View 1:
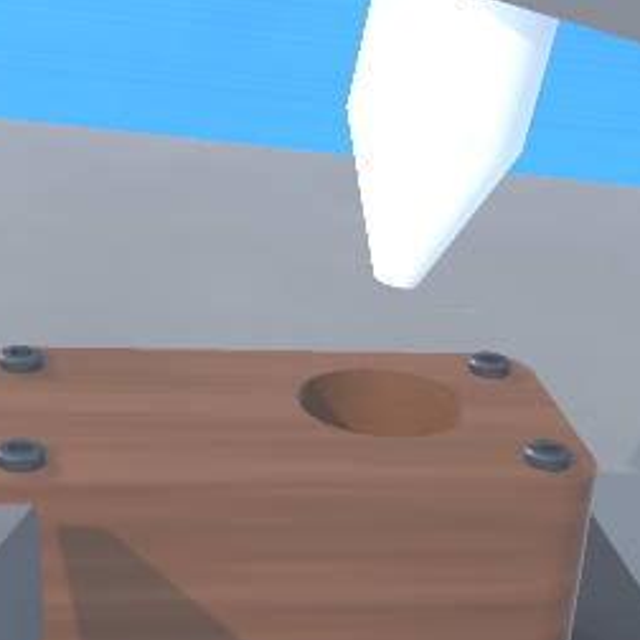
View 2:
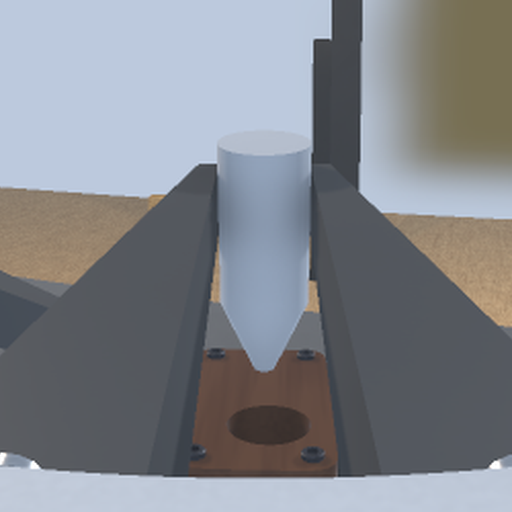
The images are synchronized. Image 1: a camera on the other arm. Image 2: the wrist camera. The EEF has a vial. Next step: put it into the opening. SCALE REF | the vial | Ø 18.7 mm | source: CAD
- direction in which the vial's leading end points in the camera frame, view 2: [0.00, 0.96, 0.29]
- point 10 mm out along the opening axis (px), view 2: (269, 385)
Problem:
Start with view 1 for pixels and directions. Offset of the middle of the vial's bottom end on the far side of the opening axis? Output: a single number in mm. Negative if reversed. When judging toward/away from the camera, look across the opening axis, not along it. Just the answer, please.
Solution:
-1.2
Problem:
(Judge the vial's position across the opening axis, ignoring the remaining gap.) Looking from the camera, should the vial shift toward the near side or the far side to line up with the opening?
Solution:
Far side
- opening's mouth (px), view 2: (268, 424)
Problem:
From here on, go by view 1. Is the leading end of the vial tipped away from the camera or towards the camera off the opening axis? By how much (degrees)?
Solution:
2° towards
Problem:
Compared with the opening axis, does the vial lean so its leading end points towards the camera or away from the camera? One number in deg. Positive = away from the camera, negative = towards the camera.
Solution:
-2
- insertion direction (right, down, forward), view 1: [-0.09, 0.89, 0.44]
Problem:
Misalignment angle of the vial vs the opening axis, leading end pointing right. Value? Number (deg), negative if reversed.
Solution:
-8
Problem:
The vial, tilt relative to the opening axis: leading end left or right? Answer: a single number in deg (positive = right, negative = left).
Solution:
-8
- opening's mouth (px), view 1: (383, 401)
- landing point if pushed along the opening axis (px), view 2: (263, 423)
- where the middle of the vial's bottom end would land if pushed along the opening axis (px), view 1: (383, 405)
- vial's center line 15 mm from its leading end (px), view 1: (430, 144)
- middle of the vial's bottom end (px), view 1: (395, 279)
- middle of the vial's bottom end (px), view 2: (264, 366)
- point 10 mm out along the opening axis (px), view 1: (391, 317)
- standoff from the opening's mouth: 14.8 mm
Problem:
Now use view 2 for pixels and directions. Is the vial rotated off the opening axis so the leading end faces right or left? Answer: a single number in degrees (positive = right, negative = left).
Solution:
0
